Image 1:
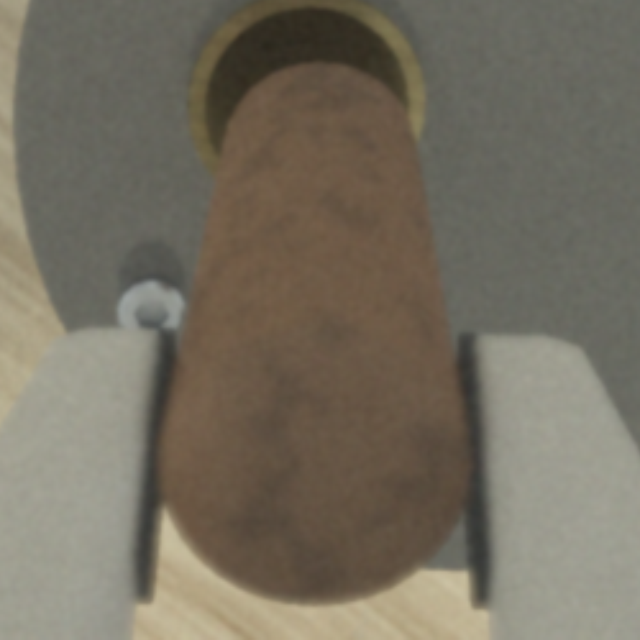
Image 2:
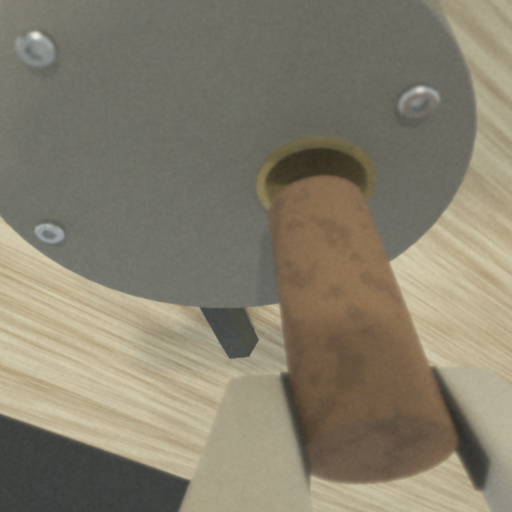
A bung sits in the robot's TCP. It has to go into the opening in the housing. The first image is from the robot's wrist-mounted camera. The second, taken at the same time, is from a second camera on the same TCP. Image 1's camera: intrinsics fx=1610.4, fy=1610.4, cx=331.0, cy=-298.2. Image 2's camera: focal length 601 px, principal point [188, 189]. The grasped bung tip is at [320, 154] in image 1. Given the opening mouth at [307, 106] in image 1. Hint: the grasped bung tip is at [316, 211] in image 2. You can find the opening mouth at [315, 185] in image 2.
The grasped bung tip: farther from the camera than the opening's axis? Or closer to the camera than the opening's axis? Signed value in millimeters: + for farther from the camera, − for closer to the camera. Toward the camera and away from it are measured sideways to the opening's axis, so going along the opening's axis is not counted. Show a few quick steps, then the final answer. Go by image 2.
Image 2: tip at [316, 211], opening at [315, 185]
Image 1: tip at [320, 154], opening at [307, 106]
Let g be the gap along the axis, d the offset away from image 2's camera, and s the offset to the right in image 2
s ≈ -0.3 mm
In image 2 it looks 4.2 mm out along the axis: 0.72 g + 0.69 d = 4.2
In image 1 it looks 3.8 mm out along the axis: 0.38 g - 0.93 d - 0.01 s = 3.8
Solving: g = 7.0 mm, d = -1.2 mm
Final answer: -1.2

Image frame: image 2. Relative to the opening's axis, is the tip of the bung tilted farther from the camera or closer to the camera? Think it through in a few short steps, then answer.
If it were straight, the bung would be seen about 48° from end-on
It's seen about 47° from end-on
Its rear end leans 48 - 47 = 1° closer to the camera, so its tip points farther from the camera
Final answer: Farther

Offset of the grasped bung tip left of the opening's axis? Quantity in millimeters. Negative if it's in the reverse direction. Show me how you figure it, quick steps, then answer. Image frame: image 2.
Tip at [316, 211], opening at [315, 185]
Gap along the axis ≈ 7.0 mm
Pushed straight in, it lands at [313, 180]
Its miss has a component of 1.8 px left
Scale that way ≈ 6.08 px/mm
Offset = 1.8 / 6.08 = 0.3 mm
Final answer: 0.3

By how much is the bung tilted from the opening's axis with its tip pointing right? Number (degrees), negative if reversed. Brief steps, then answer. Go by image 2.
Tip at [316, 211]
30 mm back along its center line: [359, 384]
If it were straight, that would be at [336, 390]
The difference has a component of 24.3 px right
At about 8.3 px/mm, that's 24.3 / 8.3 = 2.9 mm
Its rear end leans asin(2.9 / 30) = 6° that way, so its tip points left
Final answer: -6
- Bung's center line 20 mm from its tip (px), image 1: [317, 290]
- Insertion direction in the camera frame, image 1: [-0.09, -0.13, 0.99]
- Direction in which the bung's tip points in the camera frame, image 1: [0.00, -0.18, 0.98]
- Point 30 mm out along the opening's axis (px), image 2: [333, 345]
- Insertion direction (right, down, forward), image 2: [0.07, -0.72, 0.69]
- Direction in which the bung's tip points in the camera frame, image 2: [-0.02, -0.68, 0.73]
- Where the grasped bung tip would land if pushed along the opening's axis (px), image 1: [313, 119]

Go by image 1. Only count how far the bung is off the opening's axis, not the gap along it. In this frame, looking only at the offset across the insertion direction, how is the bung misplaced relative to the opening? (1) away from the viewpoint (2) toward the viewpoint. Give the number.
1
